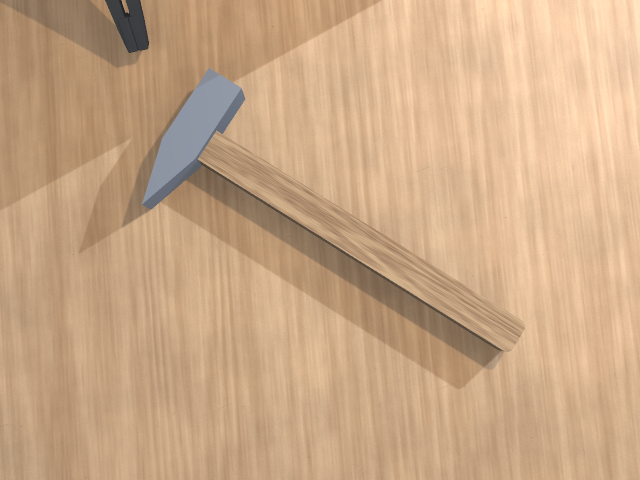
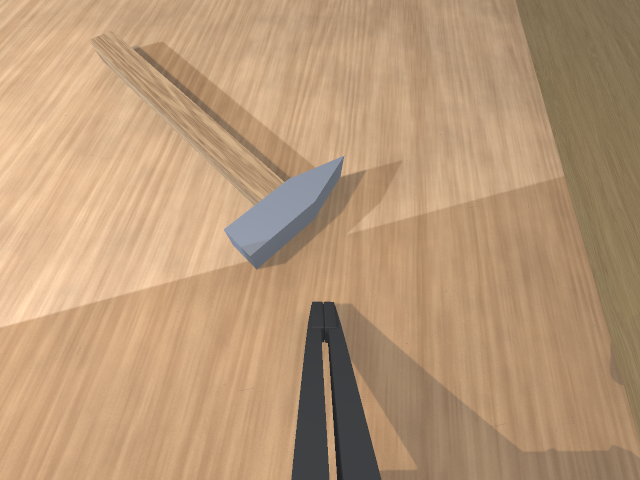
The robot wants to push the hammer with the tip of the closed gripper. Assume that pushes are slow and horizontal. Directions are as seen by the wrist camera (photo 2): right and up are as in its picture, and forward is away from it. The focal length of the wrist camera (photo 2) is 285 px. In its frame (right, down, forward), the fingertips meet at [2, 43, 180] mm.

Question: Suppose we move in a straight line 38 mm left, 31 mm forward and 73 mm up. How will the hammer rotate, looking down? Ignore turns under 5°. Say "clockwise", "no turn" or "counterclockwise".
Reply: no turn

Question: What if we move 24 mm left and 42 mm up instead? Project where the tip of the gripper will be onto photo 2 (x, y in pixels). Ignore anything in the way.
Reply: [284, 241]

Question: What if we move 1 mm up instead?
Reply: [322, 307]

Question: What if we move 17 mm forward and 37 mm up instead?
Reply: [322, 249]
